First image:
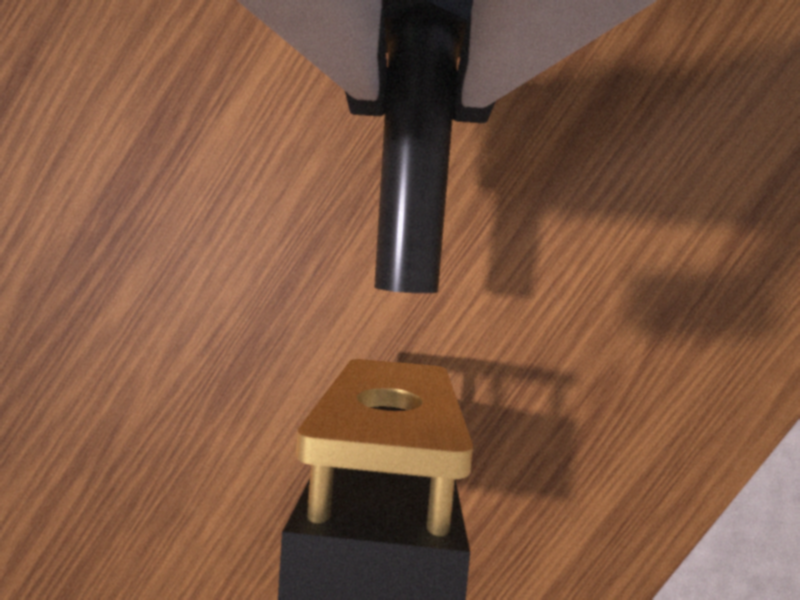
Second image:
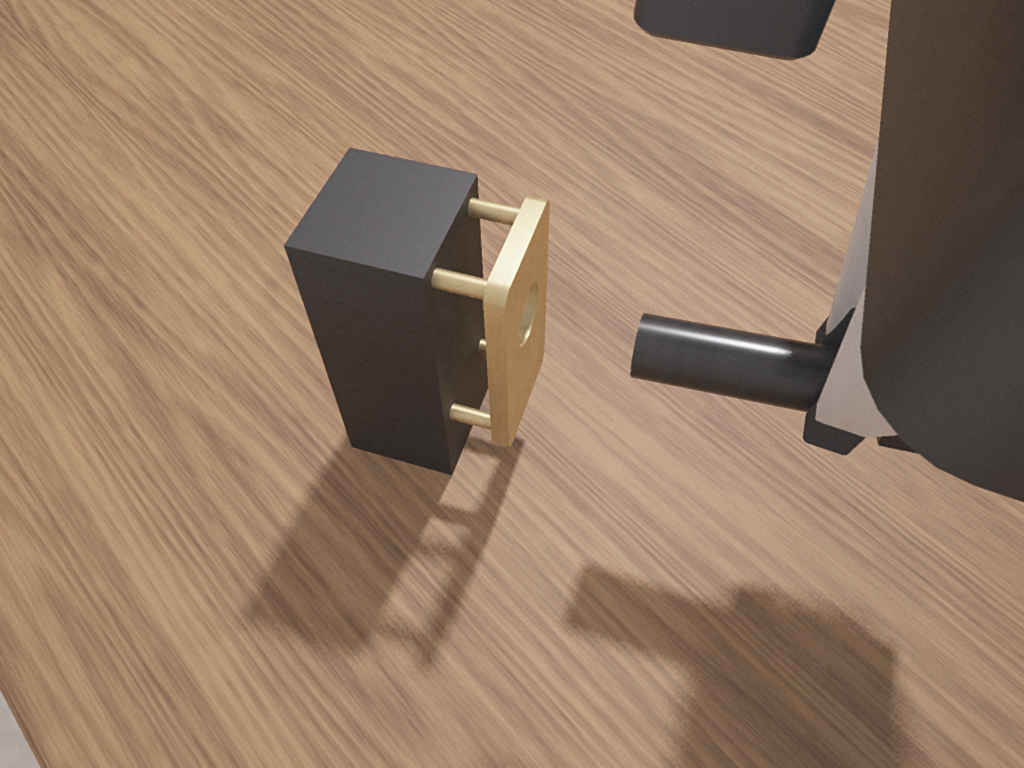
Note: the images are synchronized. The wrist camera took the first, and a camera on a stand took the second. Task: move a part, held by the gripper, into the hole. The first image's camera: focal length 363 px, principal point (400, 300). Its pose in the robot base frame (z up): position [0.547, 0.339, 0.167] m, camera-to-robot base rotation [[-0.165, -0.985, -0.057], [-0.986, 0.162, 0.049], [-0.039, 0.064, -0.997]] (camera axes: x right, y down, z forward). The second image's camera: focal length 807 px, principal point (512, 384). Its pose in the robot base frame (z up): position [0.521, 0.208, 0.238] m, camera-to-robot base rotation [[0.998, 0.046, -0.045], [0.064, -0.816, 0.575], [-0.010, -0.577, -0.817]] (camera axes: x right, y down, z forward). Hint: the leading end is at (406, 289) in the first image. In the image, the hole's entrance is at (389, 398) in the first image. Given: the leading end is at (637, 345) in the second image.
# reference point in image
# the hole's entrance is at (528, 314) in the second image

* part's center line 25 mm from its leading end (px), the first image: (412, 194)
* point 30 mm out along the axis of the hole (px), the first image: (398, 291)
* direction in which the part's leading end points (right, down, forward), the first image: [-0.07, 0.99, 0.13]
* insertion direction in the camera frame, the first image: [-0.08, 0.99, 0.07]
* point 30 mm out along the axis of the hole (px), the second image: (635, 339)
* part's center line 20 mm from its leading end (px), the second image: (713, 359)
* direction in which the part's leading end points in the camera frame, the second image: [-0.95, -0.20, 0.23]
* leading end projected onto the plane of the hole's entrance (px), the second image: (526, 318)
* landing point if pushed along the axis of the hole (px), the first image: (397, 399)

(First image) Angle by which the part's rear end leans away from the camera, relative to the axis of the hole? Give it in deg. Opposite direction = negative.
-3.7

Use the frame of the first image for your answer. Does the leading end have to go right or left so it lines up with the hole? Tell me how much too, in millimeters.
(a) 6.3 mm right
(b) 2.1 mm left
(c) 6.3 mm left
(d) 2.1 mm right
b

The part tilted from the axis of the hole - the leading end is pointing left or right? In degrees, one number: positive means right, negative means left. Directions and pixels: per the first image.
0.7

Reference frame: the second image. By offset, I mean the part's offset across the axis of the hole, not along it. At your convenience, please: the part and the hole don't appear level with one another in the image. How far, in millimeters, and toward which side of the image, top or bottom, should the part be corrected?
Toward the top, 1.3 mm

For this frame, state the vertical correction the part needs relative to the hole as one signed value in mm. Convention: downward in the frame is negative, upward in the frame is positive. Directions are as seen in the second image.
+1.3 mm
